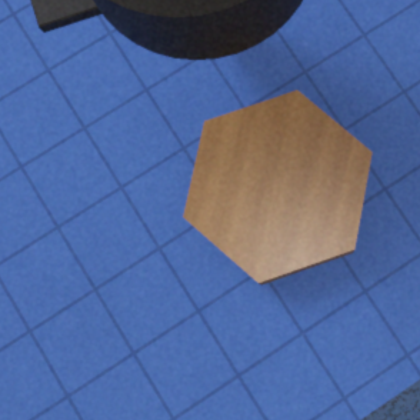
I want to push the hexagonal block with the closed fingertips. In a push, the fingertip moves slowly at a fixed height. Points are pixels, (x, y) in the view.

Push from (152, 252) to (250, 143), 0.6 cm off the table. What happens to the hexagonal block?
It slides, and turns clockwise by about 40° (seen from above).
